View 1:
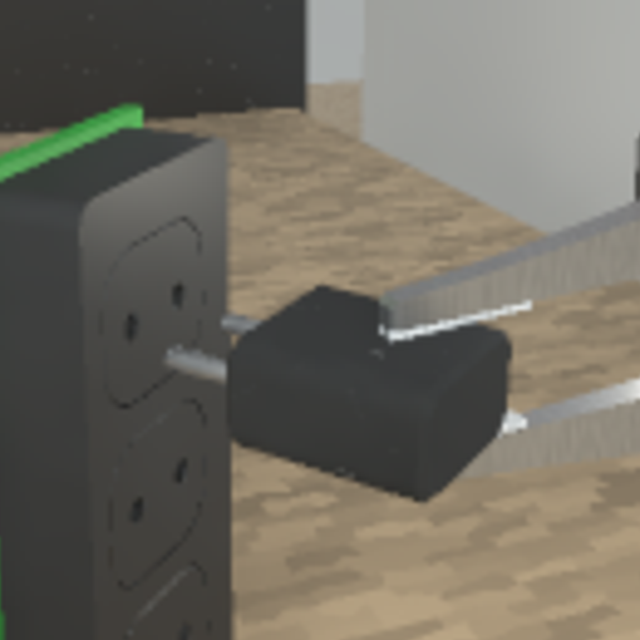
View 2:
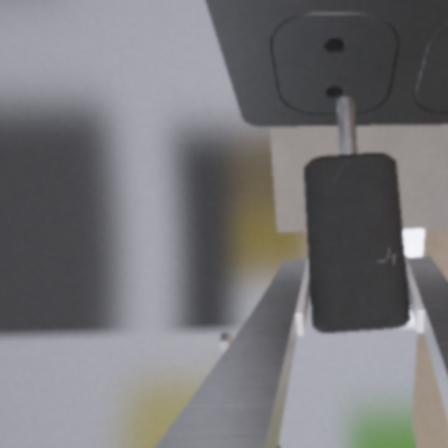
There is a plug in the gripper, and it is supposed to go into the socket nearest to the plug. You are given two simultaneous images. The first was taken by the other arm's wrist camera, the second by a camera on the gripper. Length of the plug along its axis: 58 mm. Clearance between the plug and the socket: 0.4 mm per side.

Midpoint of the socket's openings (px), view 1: [155, 310]
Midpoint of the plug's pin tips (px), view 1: [198, 339]
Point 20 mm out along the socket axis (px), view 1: [245, 326]
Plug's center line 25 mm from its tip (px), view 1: [308, 370]
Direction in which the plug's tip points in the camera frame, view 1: [-0.86, -0.20, 0.48]
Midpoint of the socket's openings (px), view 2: [334, 71]
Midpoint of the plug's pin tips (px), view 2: [345, 116]
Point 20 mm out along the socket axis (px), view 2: [336, 134]
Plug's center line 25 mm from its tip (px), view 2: [351, 203]
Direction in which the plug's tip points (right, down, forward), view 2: [-0.07, -0.98, 0.19]
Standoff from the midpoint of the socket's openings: 11.7 mm
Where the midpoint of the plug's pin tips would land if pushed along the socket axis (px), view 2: [344, 81]
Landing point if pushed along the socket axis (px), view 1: [145, 330]

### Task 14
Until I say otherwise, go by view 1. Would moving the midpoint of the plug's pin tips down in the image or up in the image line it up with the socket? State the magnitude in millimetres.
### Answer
4.1 mm up

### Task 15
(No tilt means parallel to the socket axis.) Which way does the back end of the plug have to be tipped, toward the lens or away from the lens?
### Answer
Away from the lens

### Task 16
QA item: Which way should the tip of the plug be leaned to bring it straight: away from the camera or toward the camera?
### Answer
The tip should be leaned 6° toward the camera.

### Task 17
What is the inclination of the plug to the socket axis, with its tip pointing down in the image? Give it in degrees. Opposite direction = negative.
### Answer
-5

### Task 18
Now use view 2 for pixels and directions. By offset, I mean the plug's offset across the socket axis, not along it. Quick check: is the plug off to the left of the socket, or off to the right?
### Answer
It's off to the right.

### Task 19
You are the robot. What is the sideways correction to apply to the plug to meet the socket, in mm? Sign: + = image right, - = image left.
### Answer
-2.5 mm
